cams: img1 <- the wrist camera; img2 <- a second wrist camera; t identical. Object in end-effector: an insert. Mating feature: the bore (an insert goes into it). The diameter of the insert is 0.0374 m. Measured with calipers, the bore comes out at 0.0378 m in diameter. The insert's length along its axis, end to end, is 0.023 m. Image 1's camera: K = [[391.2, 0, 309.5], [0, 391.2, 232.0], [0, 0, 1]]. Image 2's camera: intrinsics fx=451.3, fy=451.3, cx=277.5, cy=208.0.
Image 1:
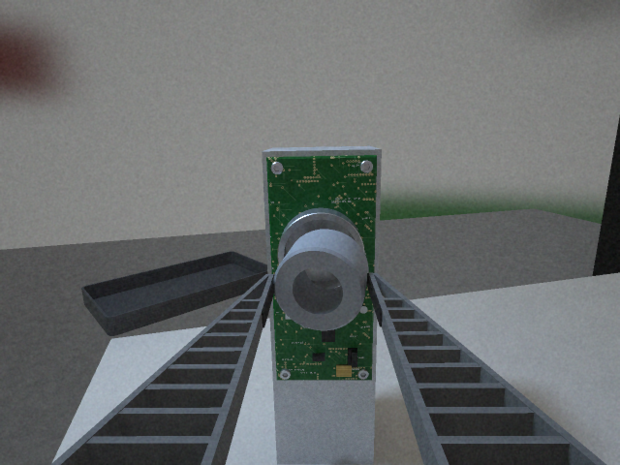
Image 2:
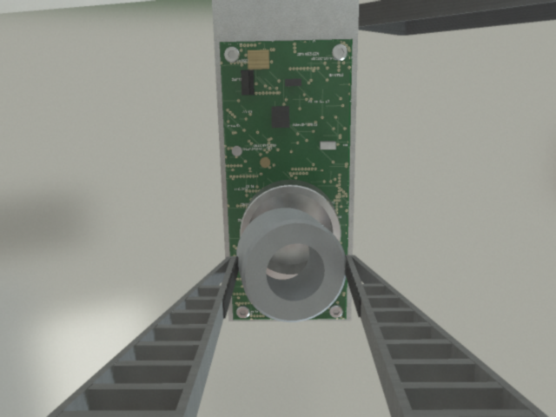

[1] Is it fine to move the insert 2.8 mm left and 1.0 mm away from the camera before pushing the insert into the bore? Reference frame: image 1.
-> No. Swing the insert's tail end 11° right and 4° towards the camera, pivoting on its leading end. Then make that move, and guide it straight in.

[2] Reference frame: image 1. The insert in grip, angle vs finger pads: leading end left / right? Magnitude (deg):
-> 11° right
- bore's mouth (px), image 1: [320, 255]
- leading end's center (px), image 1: [327, 268]
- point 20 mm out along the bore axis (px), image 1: [321, 269]
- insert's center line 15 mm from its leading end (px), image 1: [321, 282]
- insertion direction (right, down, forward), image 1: [0.02, -0.25, 0.97]
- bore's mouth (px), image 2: [290, 234]
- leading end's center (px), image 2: [283, 254]
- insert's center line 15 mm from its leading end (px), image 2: [291, 265]
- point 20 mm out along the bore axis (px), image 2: [290, 250]
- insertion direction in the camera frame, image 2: [0.02, -0.25, 0.97]
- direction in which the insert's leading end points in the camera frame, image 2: [-0.17, -0.17, 0.97]
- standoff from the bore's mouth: 21.7 mm
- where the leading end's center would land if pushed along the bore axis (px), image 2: [284, 237]
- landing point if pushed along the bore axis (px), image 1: [326, 253]

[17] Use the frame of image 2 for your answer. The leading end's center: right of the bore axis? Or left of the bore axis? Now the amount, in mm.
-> 2.7 mm left

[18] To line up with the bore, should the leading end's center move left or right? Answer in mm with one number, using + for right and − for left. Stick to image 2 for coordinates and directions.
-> 2.7
